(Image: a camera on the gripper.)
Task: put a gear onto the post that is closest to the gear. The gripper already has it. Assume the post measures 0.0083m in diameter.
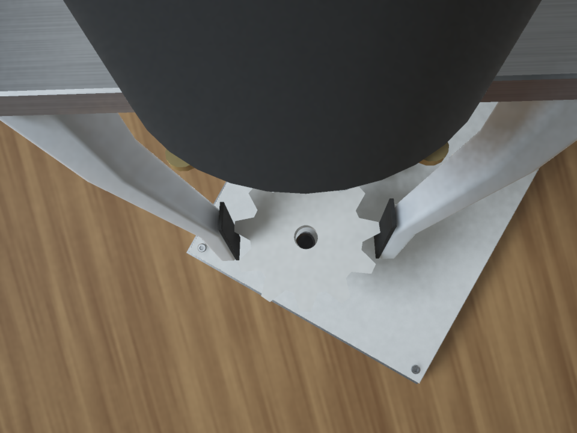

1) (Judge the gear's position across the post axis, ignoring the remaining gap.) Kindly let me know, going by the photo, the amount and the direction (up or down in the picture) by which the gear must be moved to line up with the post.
Down, 2 mm

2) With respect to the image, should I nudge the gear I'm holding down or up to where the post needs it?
down

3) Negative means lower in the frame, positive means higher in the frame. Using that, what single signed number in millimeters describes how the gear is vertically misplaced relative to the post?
+2 mm

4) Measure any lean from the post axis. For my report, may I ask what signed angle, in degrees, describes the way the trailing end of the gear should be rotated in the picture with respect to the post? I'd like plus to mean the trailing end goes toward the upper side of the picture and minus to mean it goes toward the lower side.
-3°

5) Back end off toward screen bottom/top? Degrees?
Toward screen top, 3°
